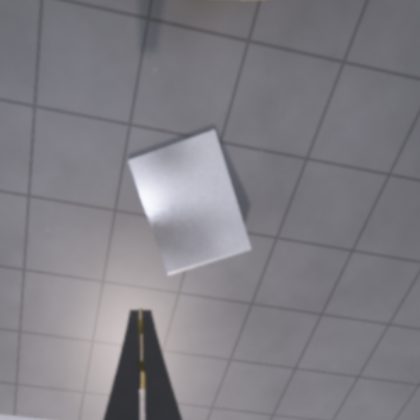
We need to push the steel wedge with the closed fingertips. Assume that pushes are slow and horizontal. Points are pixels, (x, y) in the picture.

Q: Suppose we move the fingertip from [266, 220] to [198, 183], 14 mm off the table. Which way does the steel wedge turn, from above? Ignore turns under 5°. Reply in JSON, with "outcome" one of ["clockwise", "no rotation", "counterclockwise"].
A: {"outcome": "counterclockwise"}
